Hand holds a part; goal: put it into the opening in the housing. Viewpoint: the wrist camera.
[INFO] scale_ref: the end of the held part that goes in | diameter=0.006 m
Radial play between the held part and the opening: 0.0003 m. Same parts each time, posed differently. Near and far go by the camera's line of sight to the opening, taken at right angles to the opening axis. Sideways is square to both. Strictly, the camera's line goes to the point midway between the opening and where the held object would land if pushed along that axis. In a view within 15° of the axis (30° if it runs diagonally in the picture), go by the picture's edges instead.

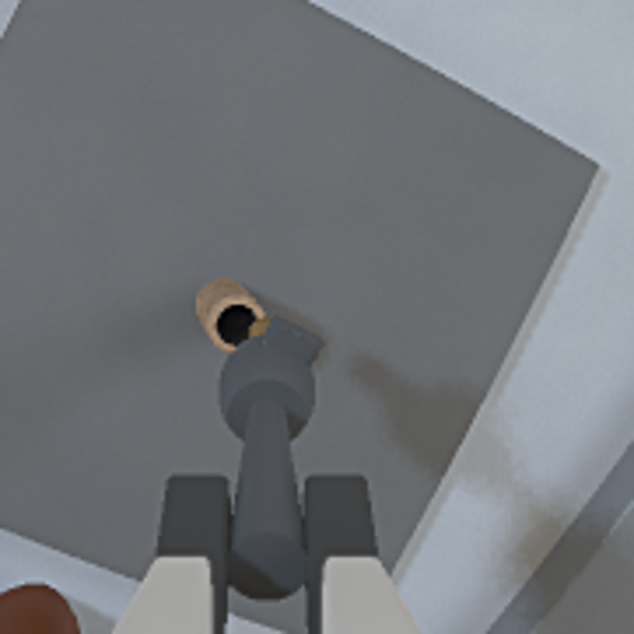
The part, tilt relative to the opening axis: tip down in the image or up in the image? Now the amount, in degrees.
up, 10 degrees
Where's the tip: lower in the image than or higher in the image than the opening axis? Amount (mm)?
0 mm
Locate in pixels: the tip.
[267, 334]
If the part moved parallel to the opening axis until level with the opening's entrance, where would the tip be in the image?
[258, 323]
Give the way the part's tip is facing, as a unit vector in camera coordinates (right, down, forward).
[0.00, -0.36, 0.93]
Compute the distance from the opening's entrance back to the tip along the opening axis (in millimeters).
8 mm

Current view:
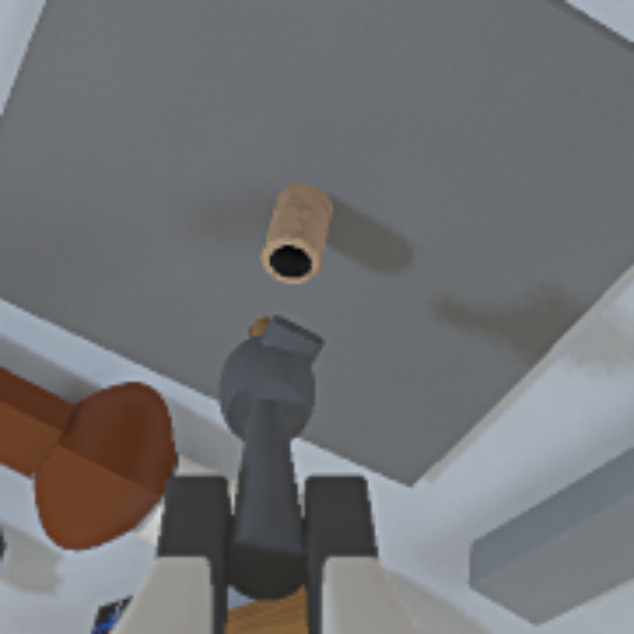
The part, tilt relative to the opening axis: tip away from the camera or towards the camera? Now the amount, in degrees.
away, 21 degrees
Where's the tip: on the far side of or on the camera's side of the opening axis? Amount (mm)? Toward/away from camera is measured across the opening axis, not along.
far side, 5 mm
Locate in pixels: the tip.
[267, 334]
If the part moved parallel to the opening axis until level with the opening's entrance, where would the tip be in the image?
[280, 282]
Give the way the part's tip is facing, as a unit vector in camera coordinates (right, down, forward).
[0.00, -0.36, 0.93]
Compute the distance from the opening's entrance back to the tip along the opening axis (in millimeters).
13 mm

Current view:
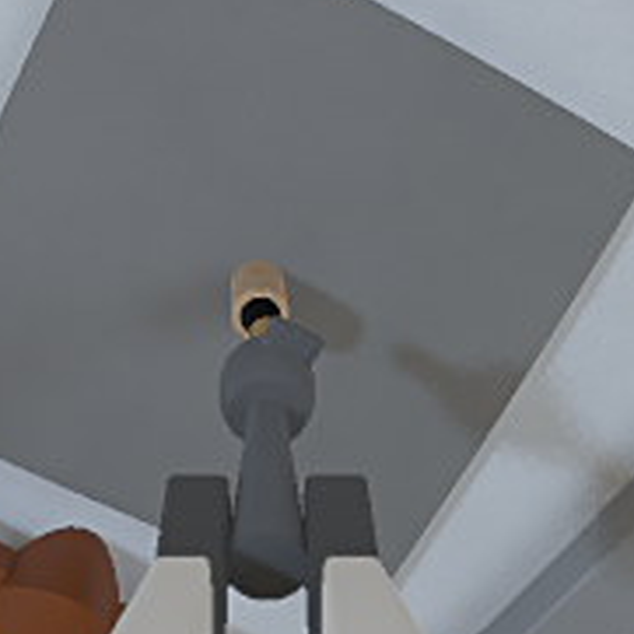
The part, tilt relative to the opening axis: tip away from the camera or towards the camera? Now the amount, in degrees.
towards, 2 degrees
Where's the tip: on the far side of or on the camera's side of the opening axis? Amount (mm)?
camera's side, 1 mm
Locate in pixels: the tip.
[267, 334]
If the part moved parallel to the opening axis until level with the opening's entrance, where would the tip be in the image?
[264, 307]
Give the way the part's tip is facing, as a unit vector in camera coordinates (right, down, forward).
[0.00, -0.36, 0.93]
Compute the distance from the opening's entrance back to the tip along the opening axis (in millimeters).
12 mm

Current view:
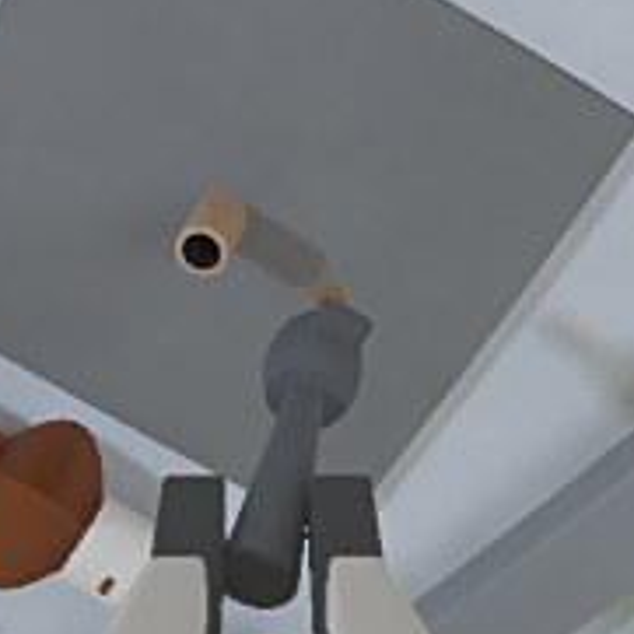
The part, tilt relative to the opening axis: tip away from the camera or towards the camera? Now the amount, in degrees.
towards, 1 degree
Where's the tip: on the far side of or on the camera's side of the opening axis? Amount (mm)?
camera's side, 11 mm
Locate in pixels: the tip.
[330, 301]
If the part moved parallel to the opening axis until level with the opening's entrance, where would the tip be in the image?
[344, 254]
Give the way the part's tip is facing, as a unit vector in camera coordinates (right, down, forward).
[0.18, -0.47, 0.86]
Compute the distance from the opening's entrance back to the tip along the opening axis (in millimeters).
17 mm

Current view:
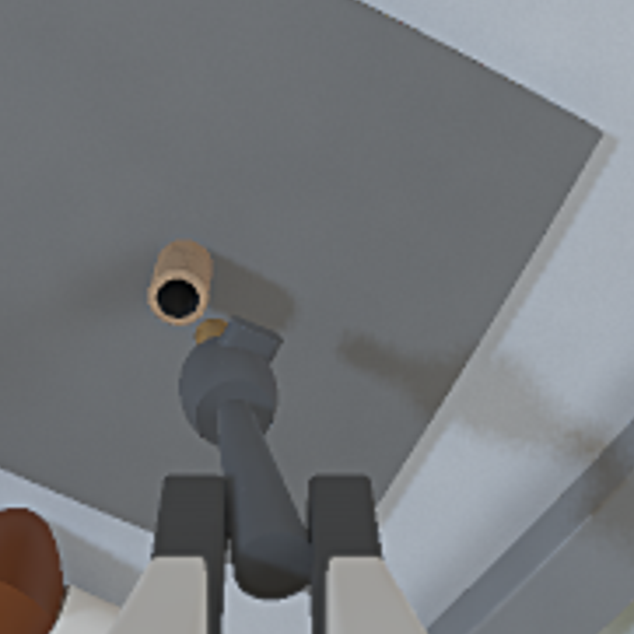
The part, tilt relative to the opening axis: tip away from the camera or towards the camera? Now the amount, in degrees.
away, 2 degrees
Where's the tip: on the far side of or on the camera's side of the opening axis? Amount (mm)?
far side, 2 mm
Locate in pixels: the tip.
[213, 334]
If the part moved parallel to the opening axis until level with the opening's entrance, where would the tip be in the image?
[215, 314]
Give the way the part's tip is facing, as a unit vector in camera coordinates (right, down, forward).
[-0.15, -0.36, 0.92]
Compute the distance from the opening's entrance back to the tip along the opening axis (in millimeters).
8 mm

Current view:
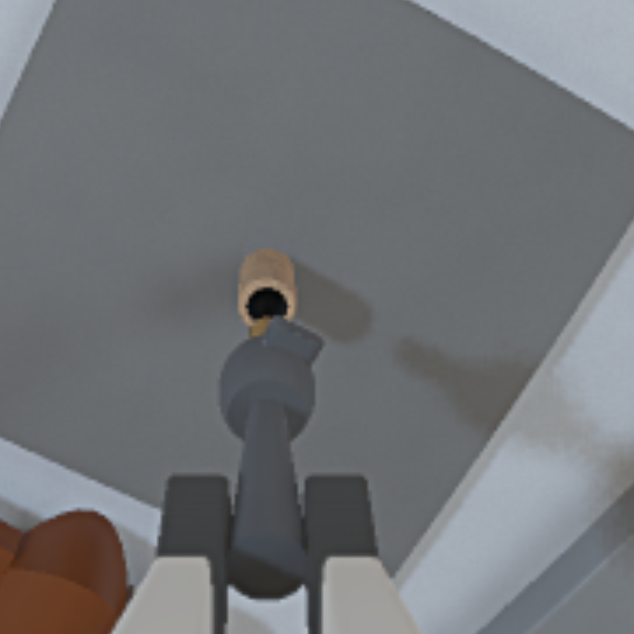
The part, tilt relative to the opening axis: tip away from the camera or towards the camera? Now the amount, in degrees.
0 degrees
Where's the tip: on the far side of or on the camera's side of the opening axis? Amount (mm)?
0 mm
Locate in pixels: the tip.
[267, 334]
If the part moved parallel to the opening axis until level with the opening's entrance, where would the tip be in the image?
[267, 306]
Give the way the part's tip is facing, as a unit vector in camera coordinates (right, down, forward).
[0.00, -0.36, 0.93]
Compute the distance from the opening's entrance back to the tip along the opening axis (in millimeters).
11 mm
